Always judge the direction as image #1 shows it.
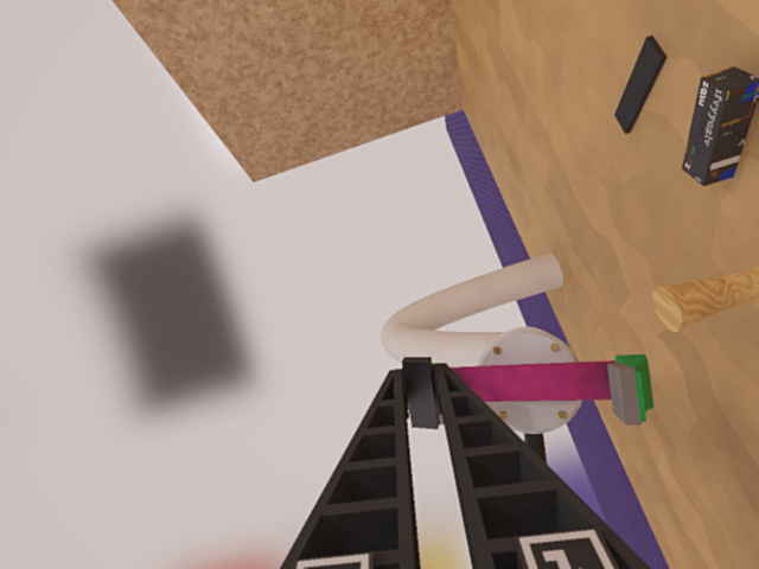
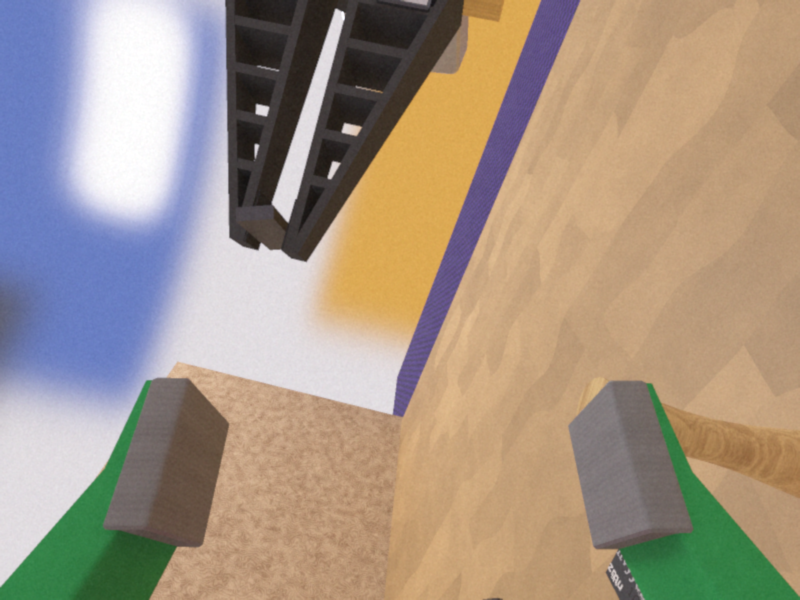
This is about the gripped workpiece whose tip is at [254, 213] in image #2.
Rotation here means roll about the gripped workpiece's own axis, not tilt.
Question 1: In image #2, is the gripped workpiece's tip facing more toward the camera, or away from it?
Toward
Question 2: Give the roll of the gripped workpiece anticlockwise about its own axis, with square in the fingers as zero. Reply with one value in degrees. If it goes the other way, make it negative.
-18
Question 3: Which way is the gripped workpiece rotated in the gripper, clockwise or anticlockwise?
Clockwise
